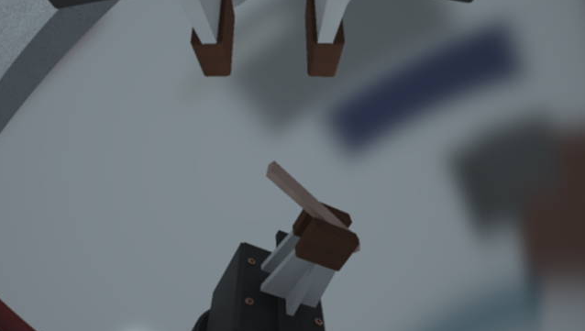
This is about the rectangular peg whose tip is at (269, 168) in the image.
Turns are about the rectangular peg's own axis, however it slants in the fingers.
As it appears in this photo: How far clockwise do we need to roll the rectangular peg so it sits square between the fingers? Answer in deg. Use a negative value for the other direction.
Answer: -14
